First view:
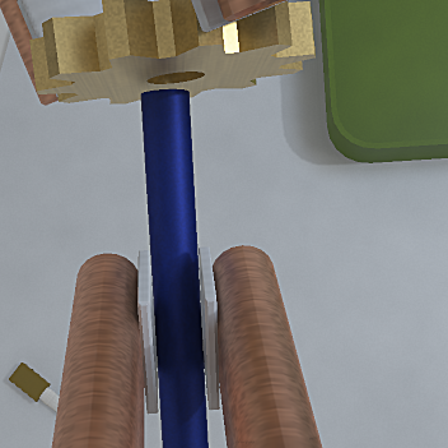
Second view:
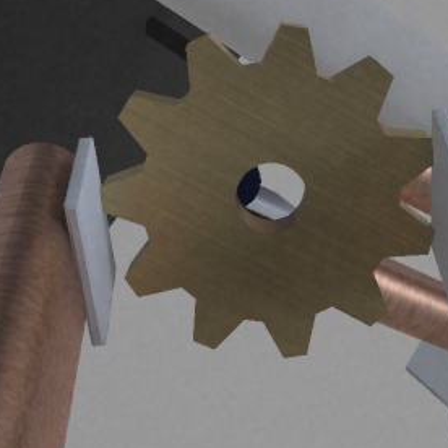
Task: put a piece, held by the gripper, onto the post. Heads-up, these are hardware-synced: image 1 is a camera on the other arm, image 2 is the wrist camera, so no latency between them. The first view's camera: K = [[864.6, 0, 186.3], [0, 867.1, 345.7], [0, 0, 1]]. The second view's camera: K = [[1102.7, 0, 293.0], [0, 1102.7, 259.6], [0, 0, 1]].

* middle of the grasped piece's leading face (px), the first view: [176, 78]
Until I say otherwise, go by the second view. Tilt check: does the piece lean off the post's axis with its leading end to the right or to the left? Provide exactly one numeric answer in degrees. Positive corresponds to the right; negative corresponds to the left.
2
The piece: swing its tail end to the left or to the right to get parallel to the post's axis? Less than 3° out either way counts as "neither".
neither
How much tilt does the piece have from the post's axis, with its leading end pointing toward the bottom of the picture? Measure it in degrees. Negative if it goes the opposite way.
-3
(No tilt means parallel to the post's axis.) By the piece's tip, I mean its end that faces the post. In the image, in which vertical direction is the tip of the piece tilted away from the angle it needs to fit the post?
Up
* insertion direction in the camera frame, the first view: [0.06, 0.99, 0.14]
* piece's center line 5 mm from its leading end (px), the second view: [270, 194]
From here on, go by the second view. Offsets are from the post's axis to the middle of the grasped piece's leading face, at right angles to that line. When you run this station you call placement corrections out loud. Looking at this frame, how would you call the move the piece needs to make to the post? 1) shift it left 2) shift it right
1
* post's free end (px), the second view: [231, 181]
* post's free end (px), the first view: [164, 93]
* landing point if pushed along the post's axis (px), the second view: [269, 185]
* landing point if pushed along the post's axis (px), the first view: [176, 87]
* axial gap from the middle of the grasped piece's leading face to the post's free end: 1.4 mm
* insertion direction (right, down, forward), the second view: [-0.07, -0.21, 0.97]
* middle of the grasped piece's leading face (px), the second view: [270, 186]
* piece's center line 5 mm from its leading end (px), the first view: [172, 44]
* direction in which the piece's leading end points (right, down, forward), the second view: [-0.04, -0.26, 0.96]
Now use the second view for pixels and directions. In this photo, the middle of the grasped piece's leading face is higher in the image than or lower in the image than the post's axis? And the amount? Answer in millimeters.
0.6 mm lower
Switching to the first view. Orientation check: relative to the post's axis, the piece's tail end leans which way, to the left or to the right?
left
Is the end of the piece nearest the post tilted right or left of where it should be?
right
